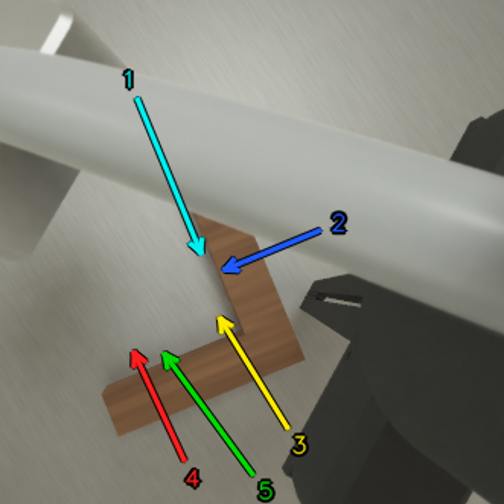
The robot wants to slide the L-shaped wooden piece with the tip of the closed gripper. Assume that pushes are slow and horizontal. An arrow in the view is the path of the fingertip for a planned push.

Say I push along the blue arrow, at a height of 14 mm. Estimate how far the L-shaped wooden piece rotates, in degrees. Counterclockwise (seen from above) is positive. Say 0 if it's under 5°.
12
